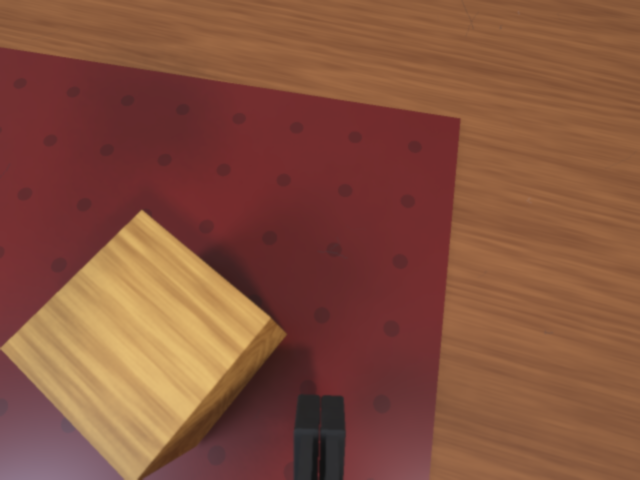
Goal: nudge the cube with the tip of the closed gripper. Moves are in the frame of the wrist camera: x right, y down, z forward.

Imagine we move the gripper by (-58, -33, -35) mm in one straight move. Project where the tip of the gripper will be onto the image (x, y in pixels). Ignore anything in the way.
(90, 359)

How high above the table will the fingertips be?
68 mm

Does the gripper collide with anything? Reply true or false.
true
